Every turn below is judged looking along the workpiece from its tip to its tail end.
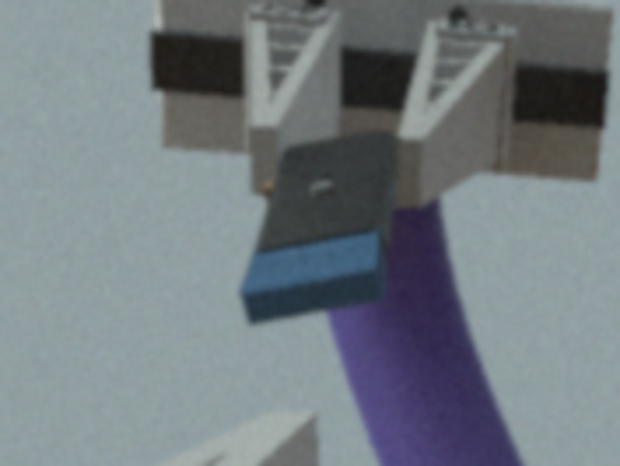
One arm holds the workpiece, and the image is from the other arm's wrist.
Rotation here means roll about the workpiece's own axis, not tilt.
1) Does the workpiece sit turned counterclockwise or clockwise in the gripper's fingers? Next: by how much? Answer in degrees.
counterclockwise, 15°
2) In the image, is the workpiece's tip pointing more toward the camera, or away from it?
toward
